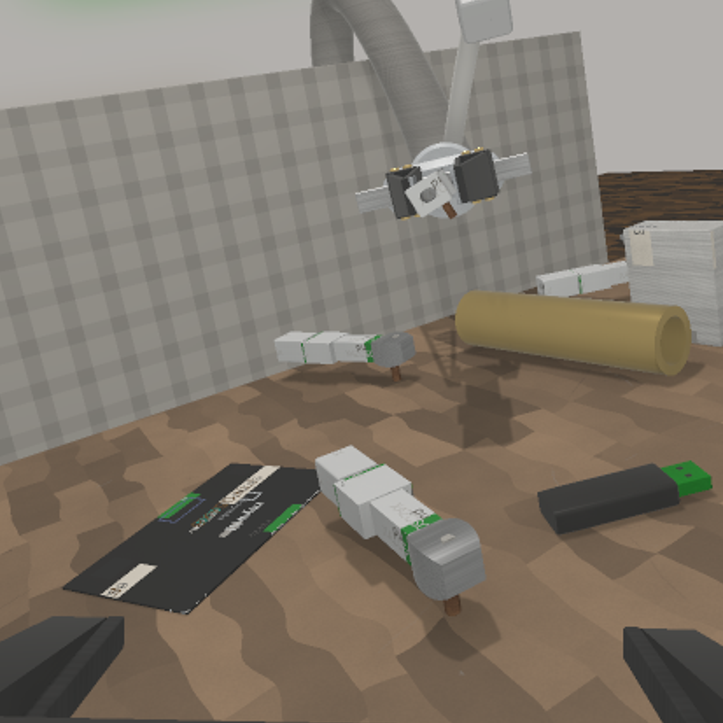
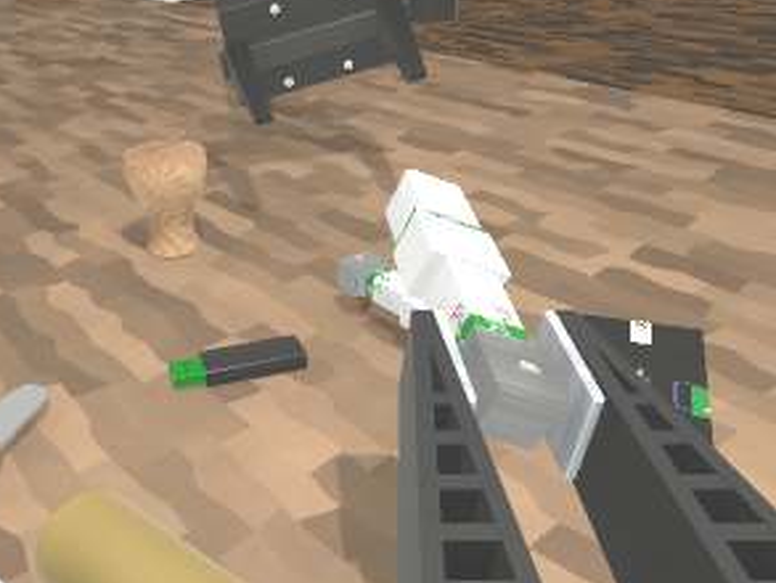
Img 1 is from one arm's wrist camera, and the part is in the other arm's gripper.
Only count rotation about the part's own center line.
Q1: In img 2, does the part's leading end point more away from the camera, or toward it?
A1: Away
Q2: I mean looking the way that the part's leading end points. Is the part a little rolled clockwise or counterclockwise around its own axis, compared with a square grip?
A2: Clockwise
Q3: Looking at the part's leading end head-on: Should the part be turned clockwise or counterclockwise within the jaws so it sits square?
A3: Clockwise
